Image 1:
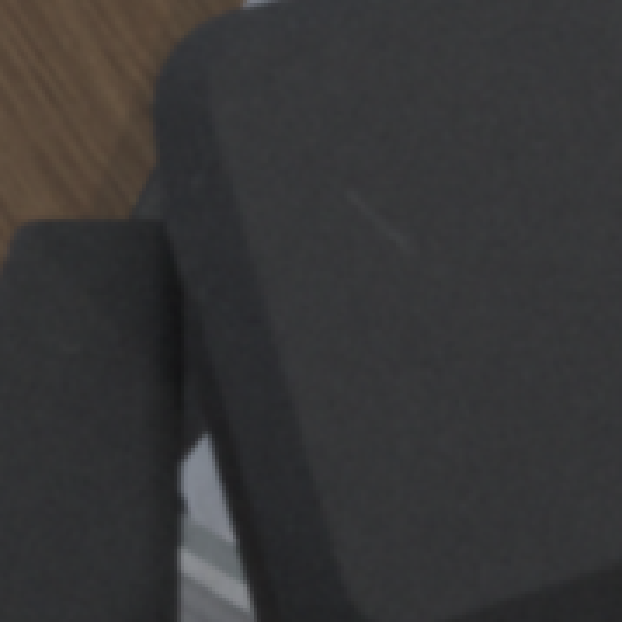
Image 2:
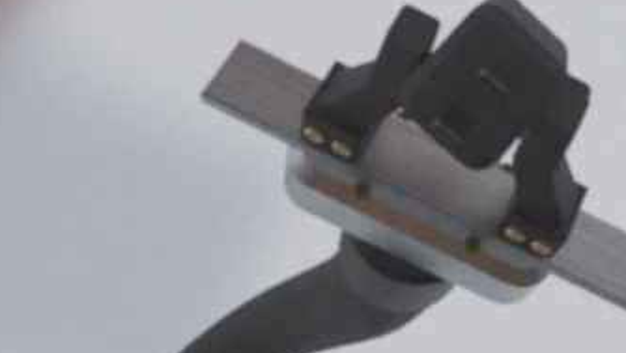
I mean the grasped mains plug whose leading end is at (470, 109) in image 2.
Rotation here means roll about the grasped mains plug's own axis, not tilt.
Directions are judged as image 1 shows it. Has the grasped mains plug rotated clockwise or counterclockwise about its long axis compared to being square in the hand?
counterclockwise
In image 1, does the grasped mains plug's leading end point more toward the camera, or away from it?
away
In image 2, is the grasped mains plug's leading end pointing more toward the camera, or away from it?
toward
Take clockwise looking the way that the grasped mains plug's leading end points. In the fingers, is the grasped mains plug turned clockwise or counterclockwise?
counterclockwise
